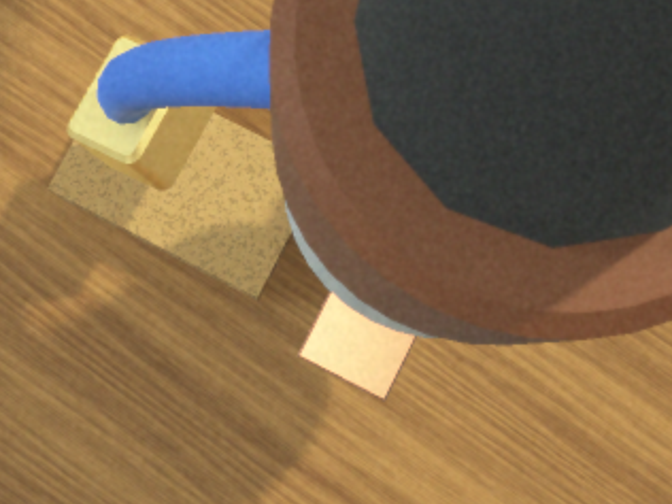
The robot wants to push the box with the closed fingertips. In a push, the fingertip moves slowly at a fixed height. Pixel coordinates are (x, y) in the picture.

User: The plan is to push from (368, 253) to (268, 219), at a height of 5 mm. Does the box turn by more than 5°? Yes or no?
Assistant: No
